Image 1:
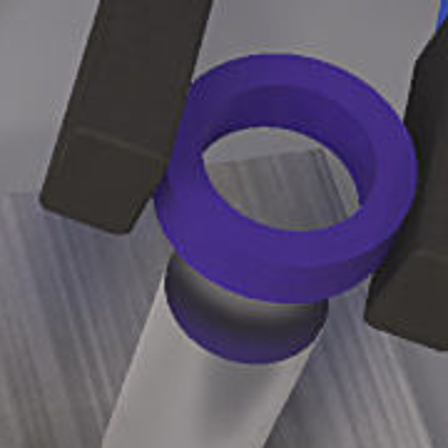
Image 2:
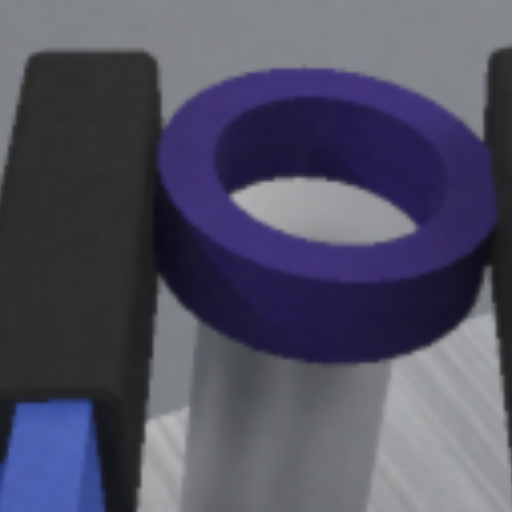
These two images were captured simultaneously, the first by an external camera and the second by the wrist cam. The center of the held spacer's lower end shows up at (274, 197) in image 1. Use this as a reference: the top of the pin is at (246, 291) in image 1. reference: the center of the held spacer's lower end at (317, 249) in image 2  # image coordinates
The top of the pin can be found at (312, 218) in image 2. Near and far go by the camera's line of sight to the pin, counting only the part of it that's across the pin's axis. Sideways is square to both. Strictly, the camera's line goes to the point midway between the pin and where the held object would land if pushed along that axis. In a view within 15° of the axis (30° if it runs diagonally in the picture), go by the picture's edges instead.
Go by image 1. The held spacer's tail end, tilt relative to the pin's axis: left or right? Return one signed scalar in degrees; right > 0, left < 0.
-1.4

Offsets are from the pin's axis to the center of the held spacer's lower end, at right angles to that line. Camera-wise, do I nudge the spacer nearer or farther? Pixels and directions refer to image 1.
nearer

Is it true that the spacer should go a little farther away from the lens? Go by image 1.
No

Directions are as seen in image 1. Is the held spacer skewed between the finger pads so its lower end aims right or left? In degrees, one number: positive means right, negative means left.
+8.0
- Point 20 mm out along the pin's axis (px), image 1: (289, 191)
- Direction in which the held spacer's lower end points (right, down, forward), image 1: [0.00, 0.52, 0.85]
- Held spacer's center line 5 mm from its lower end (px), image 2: (326, 198)
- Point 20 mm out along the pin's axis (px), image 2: (339, 13)
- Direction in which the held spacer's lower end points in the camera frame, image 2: [-0.14, 0.82, 0.56]
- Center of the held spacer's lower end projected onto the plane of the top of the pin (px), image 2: (311, 293)
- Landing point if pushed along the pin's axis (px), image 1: (265, 218)

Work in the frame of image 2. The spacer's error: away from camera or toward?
Toward the camera.
